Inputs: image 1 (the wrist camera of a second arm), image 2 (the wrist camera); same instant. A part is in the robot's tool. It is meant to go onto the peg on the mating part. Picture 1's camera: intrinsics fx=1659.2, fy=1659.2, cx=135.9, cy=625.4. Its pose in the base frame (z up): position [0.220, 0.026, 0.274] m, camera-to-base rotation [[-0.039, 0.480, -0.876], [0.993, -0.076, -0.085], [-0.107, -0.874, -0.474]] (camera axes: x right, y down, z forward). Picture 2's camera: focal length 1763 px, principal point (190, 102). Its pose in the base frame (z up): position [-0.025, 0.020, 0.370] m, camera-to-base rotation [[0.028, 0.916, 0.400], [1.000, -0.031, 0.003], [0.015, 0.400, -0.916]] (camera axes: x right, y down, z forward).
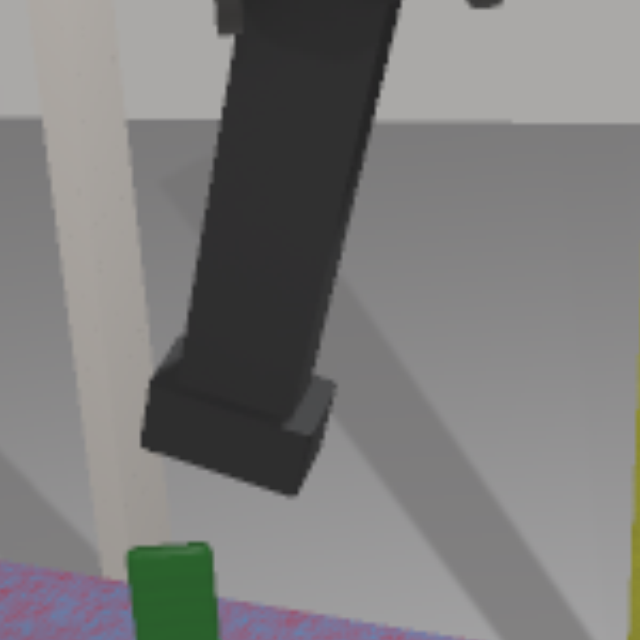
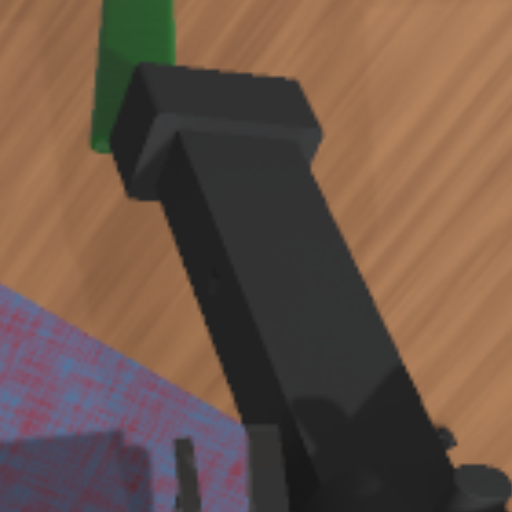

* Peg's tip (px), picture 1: (167, 546)
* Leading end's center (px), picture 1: (231, 446)
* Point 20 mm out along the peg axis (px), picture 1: (149, 374)
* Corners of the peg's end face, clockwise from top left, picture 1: (130, 547), (205, 541), (205, 545), (129, 551)
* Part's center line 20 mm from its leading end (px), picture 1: (262, 293)
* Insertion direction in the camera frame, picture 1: [0.11, 0.87, 0.47]
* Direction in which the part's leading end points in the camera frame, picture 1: [-0.12, 0.71, 0.69]
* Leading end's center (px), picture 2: (203, 111)
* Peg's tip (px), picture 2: (133, 145)
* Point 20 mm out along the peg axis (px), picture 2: (130, 230)
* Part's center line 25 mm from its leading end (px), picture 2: (273, 275)
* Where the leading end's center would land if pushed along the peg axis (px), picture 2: (201, 80)
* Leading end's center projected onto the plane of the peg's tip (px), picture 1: (236, 512)
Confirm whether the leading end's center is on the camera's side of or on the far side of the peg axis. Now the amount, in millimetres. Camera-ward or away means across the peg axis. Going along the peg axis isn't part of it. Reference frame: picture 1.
7.0 mm to the far side
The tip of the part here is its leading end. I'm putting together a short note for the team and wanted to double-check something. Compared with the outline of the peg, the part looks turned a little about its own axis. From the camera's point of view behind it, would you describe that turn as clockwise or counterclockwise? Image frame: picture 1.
Clockwise
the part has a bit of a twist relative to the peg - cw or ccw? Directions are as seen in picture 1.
cw
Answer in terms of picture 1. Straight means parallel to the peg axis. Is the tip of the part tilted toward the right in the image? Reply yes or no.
no
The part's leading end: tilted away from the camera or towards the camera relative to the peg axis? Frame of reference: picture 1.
Away
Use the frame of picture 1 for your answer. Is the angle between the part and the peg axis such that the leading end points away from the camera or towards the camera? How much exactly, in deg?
16° away
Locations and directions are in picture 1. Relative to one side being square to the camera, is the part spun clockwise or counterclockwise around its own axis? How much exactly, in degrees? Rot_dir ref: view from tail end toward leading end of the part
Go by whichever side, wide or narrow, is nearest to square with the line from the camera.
11° clockwise
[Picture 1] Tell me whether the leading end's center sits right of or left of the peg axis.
Right
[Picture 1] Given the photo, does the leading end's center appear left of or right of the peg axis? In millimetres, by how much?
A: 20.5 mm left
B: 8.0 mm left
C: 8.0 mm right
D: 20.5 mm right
C
